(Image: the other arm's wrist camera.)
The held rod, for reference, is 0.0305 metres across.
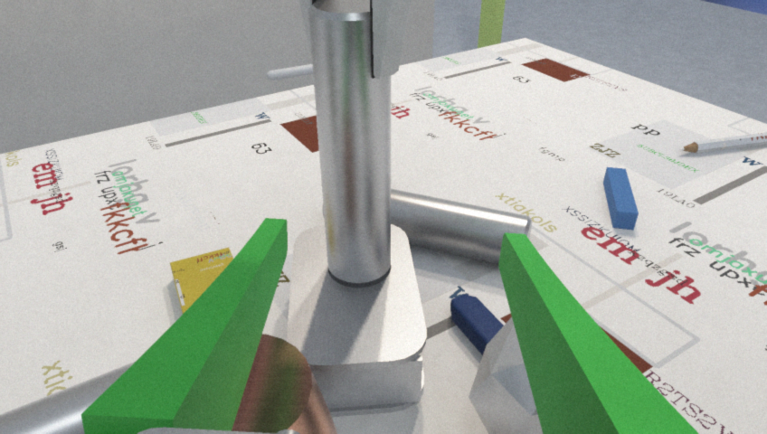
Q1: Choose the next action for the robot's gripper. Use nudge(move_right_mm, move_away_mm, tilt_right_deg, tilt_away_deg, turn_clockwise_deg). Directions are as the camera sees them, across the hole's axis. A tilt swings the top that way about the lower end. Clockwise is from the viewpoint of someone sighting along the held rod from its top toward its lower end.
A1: nudge(0.0, 0.1, 0, 0, 0)

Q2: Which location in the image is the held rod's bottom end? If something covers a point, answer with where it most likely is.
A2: [359, 265]

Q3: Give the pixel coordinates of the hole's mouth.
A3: [359, 266]

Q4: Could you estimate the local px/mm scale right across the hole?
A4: 2.1

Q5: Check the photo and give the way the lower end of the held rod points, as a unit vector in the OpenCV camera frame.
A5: [0.00, 0.83, 0.56]

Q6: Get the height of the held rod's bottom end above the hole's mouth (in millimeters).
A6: 1.0

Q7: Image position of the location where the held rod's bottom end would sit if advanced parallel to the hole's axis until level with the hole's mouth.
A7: [359, 267]
